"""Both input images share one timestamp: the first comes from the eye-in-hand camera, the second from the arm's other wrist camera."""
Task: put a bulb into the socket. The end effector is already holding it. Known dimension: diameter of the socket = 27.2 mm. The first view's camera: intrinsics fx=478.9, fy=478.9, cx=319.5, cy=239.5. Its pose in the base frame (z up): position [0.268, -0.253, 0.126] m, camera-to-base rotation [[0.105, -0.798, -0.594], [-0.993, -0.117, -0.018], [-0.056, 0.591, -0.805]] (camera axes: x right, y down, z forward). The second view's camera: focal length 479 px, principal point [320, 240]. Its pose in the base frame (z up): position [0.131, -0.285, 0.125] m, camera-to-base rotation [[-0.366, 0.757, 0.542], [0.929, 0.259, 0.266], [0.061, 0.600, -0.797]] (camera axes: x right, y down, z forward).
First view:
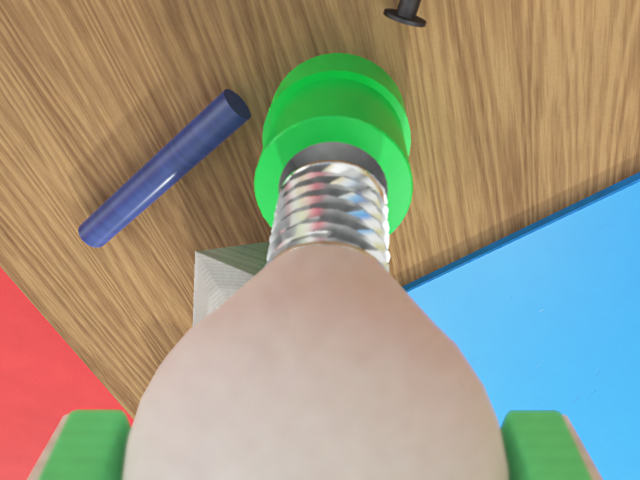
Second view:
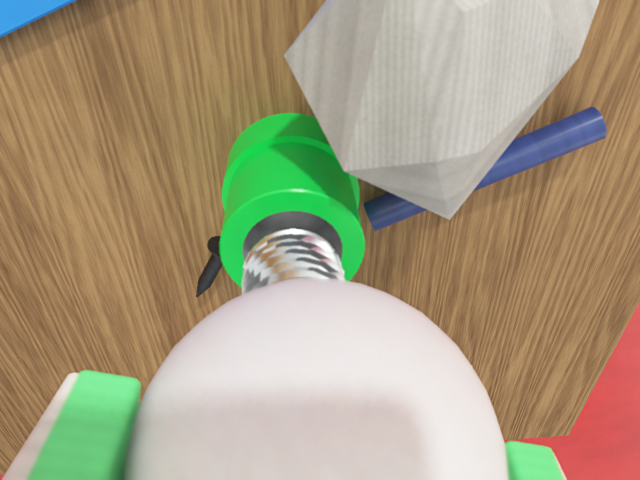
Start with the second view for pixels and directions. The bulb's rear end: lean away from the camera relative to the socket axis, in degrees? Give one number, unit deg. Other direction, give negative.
-11
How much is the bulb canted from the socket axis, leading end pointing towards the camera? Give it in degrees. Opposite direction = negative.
-11
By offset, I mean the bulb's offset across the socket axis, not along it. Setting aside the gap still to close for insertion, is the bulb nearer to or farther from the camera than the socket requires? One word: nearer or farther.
farther
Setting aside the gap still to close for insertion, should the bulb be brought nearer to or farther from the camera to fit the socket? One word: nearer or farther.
nearer
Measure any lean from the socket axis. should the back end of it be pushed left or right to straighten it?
left
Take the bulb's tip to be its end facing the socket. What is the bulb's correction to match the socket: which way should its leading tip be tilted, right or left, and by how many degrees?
Right, 3 degrees
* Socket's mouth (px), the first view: [332, 192]
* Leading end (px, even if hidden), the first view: [332, 200]
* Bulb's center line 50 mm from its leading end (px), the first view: [319, 403]
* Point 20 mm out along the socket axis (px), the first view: [329, 240]
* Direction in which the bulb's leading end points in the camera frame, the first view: [0.06, -0.73, 0.68]
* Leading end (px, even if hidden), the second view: [292, 270]
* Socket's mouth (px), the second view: [292, 252]
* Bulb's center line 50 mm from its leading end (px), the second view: [310, 415]
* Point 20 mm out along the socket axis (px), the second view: [294, 304]
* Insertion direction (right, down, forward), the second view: [-0.06, -0.60, 0.80]
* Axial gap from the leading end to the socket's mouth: 5.9 mm
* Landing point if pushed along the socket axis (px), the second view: [291, 256]
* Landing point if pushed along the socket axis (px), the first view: [332, 187]
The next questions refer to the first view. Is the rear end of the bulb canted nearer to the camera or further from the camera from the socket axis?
Further
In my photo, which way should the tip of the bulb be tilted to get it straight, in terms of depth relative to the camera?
Away from the camera
